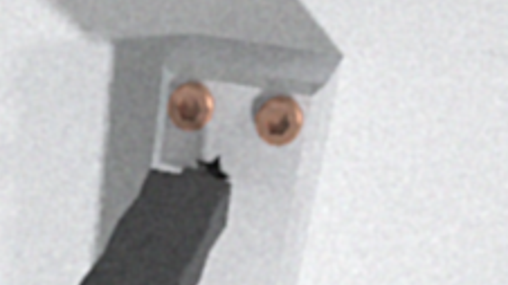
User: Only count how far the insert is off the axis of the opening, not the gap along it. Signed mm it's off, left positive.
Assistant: 1.3 mm
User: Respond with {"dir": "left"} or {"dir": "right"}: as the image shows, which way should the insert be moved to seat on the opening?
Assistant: {"dir": "right"}
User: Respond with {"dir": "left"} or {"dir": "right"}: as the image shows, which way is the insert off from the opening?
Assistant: {"dir": "left"}
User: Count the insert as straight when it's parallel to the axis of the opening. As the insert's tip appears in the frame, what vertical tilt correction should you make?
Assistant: Tip tilted down
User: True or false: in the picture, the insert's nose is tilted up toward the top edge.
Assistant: True
